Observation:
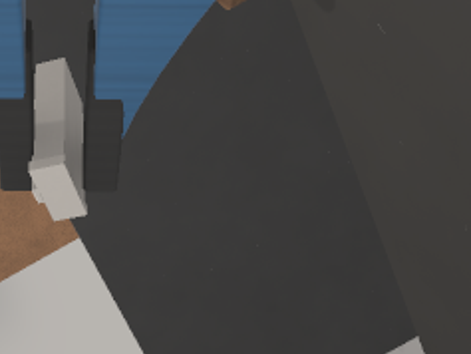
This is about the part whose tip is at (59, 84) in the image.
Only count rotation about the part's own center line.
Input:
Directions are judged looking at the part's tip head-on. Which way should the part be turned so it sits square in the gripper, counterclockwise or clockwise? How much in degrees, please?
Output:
Counterclockwise, 17.8°
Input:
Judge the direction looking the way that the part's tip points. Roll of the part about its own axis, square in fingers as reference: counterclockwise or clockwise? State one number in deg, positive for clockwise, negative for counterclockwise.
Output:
-17.8
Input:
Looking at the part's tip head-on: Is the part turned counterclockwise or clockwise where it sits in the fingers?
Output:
Clockwise
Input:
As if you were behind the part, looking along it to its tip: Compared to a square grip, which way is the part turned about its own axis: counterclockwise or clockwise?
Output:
Counterclockwise
